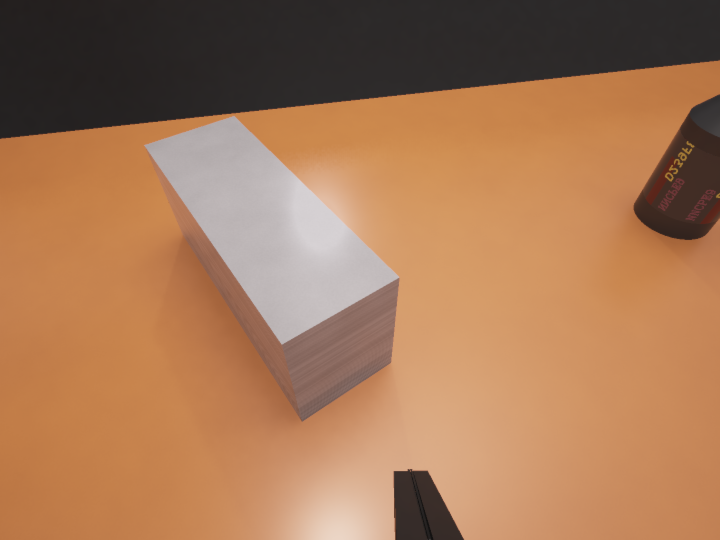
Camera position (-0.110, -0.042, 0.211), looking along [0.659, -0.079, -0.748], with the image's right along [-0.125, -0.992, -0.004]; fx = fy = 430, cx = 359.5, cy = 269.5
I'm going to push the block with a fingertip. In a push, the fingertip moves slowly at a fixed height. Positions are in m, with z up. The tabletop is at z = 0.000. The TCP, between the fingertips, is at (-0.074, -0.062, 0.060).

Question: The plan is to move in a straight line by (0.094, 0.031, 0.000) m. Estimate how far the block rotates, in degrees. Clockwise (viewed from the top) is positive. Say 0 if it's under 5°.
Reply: 0

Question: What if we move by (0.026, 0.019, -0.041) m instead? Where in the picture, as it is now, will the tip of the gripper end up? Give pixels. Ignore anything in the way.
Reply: (347, 458)
